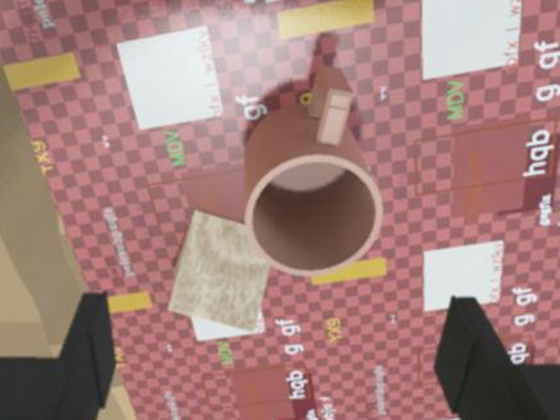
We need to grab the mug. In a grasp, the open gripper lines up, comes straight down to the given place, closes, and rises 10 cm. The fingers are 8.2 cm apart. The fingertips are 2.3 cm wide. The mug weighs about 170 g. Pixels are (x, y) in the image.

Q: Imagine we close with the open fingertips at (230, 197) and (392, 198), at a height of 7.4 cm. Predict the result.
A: It's held firmly, and lifts cleanly.
